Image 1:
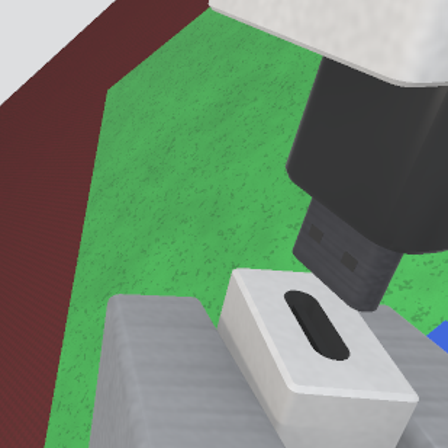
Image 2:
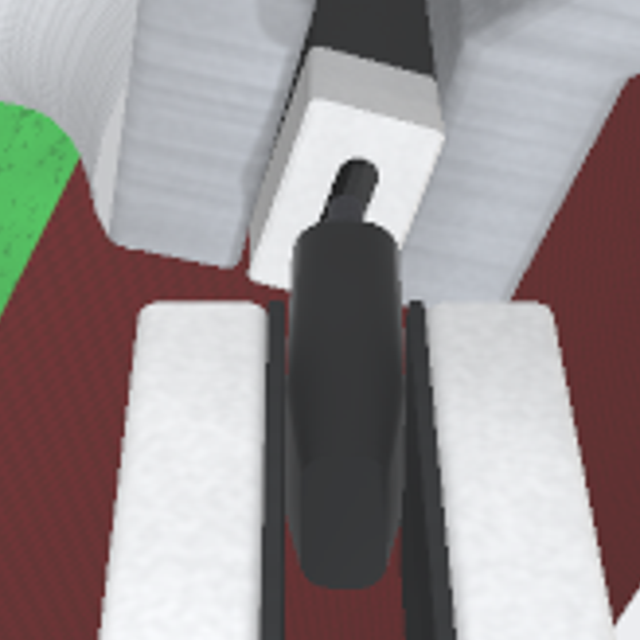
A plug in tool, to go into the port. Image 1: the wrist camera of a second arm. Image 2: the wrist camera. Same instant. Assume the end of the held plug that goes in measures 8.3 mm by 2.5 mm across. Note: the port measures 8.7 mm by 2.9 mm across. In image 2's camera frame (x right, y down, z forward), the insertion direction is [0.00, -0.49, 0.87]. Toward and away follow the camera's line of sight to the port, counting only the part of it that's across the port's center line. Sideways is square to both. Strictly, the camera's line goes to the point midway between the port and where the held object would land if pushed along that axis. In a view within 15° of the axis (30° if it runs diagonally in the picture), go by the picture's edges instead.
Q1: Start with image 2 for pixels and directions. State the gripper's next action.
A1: Turn the plug 17 deg clockwise, as seen from its tail end. Then push it straight in.
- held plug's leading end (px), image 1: (331, 279)
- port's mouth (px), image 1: (314, 322)
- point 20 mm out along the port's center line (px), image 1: (396, 98)
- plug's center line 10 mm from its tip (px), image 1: (377, 171)
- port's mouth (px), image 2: (344, 211)
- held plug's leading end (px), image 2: (345, 247)
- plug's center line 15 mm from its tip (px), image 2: (344, 377)
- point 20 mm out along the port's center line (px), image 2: (351, 389)
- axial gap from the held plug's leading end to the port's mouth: 4.5 mm
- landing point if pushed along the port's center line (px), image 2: (344, 211)
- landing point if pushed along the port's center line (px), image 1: (315, 322)
